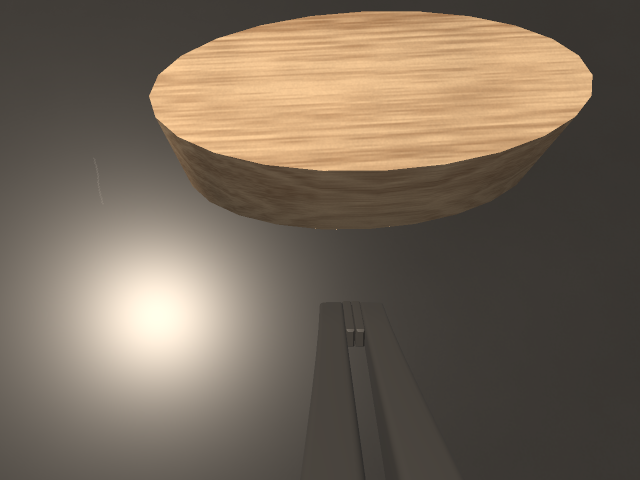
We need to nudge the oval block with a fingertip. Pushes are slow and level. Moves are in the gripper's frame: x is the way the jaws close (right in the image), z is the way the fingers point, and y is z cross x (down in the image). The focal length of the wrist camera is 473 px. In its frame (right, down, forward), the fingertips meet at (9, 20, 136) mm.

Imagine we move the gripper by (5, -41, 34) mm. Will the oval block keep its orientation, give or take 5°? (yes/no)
yes
